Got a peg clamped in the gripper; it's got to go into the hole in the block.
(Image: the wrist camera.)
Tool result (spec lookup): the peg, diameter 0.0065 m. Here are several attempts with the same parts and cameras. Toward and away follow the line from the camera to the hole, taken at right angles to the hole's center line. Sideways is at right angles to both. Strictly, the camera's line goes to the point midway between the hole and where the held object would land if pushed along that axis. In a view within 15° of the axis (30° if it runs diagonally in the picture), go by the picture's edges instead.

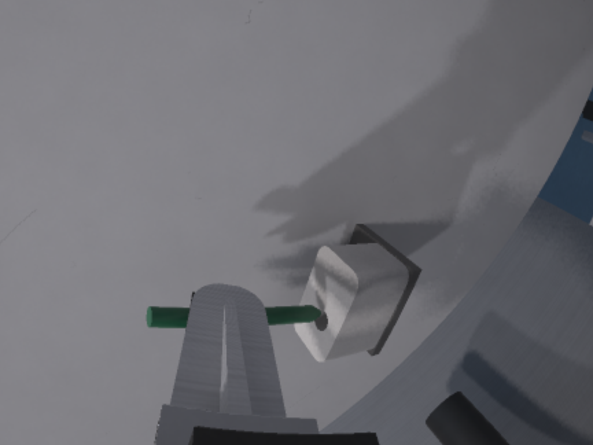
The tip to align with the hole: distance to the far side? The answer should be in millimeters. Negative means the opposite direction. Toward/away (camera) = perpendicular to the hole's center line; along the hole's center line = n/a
1.7
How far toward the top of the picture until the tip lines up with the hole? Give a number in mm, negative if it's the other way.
-2.7

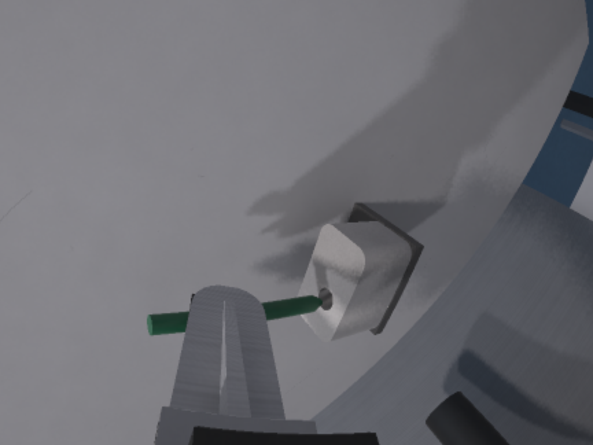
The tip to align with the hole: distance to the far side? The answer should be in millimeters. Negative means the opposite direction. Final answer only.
-0.5
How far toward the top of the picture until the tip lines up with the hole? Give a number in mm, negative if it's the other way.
0.6

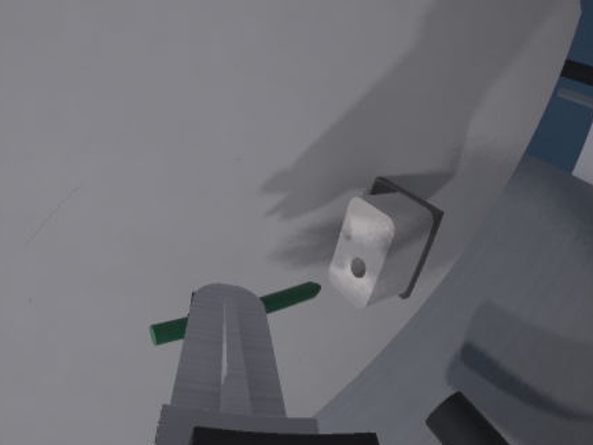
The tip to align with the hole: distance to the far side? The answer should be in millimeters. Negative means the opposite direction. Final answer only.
-1.5
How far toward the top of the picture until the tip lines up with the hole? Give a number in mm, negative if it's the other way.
3.3

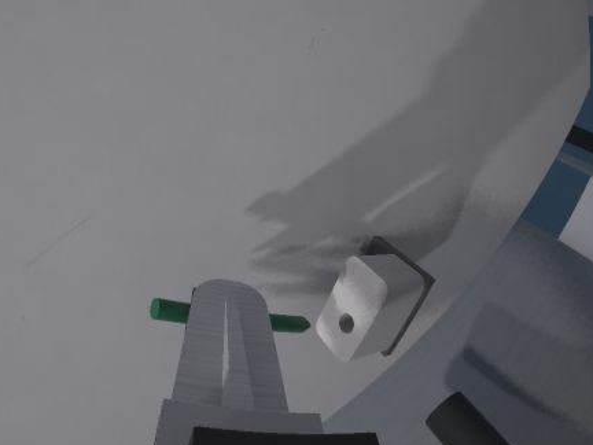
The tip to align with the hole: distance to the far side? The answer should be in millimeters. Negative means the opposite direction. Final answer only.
-0.6
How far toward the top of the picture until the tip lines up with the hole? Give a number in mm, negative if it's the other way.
-2.1

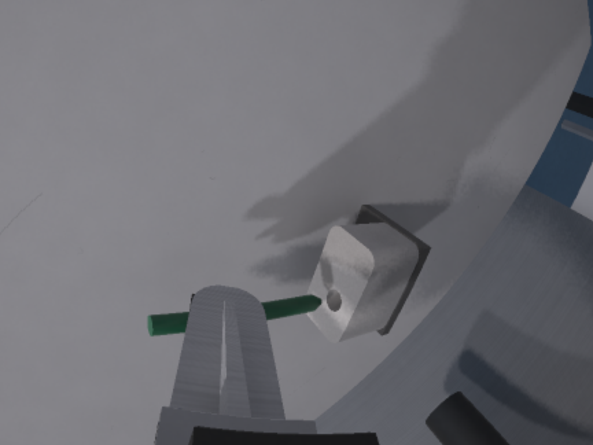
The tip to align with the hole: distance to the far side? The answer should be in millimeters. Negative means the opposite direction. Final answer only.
-1.7
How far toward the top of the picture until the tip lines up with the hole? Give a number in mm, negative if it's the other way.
-0.7

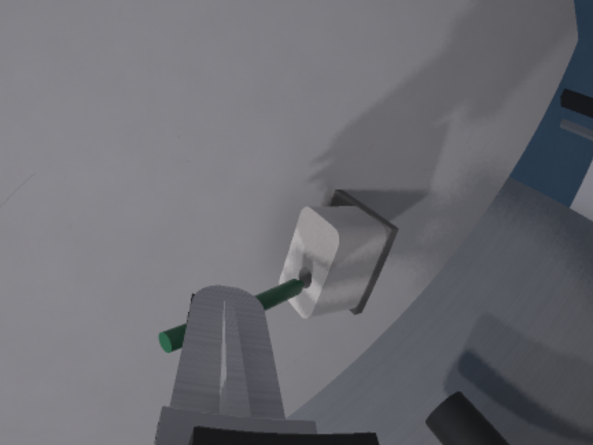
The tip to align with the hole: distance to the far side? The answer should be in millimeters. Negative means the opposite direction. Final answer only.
0.9
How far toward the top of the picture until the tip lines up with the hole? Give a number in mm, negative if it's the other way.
2.2
